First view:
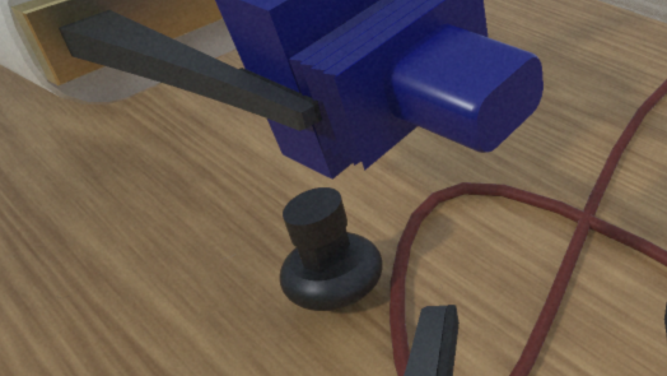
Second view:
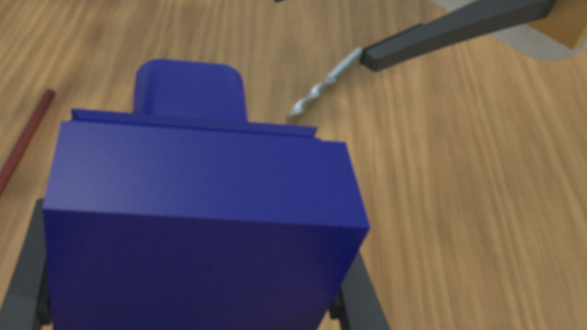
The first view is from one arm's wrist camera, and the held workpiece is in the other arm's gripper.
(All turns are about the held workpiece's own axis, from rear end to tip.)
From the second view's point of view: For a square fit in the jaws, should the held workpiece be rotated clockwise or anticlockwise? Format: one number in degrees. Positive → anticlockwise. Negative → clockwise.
7

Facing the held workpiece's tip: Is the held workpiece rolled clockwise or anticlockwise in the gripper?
Anticlockwise

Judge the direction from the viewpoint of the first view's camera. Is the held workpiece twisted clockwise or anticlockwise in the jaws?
Anticlockwise

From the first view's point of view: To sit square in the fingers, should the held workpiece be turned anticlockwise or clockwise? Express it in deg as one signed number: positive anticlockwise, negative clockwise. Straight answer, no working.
-7
